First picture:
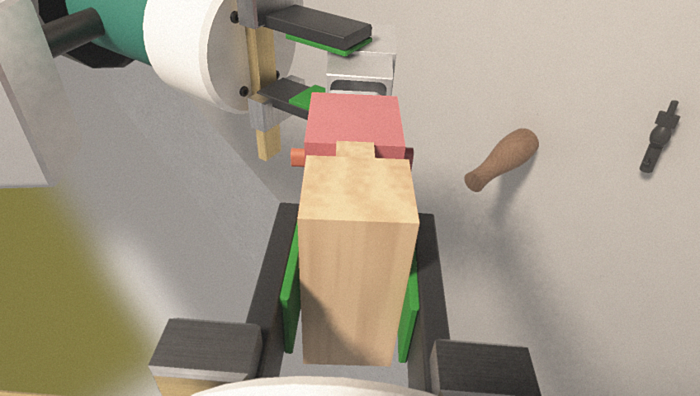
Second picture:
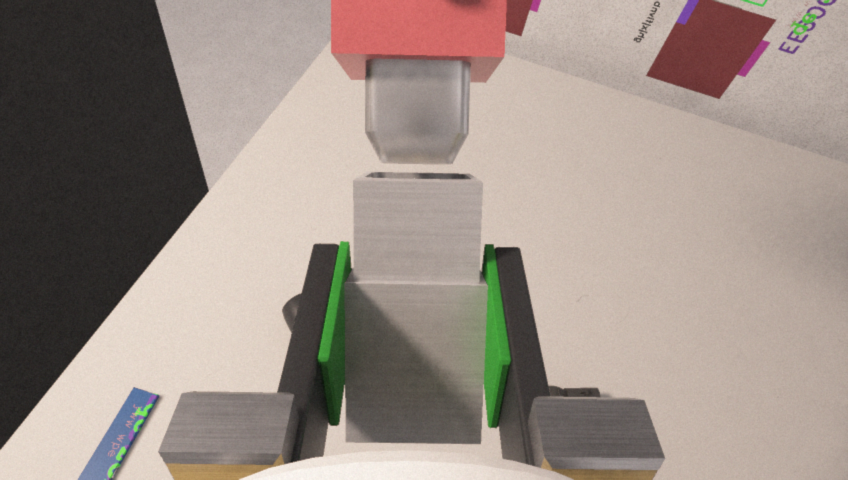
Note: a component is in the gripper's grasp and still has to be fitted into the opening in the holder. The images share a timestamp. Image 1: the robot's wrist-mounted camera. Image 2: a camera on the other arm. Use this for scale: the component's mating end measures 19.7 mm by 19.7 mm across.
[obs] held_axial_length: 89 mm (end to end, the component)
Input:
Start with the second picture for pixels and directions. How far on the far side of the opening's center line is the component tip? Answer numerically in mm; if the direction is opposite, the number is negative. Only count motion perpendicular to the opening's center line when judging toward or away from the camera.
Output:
-2
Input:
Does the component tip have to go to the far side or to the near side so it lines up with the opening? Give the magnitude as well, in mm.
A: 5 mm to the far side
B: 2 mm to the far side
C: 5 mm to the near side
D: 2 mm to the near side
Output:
B
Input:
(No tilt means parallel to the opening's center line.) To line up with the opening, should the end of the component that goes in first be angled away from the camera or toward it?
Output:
away
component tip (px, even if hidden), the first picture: [352, 108]
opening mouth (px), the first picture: [357, 106]
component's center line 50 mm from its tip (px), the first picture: [352, 193]
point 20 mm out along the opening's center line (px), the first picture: [354, 134]
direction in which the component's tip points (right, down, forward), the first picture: [0.01, -0.64, 0.77]
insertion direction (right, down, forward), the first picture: [0.06, -0.64, 0.77]
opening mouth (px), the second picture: [418, 175]
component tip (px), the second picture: [416, 163]
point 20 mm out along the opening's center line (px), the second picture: [420, 75]
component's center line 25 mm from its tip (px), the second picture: [418, 36]
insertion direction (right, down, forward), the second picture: [-0.02, 0.98, 0.18]
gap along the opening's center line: 3 mm
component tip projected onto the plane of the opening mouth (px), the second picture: [416, 176]
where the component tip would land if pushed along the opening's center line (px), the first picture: [352, 105]
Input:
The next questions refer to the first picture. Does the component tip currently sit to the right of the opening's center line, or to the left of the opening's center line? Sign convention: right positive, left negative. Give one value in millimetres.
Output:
-2
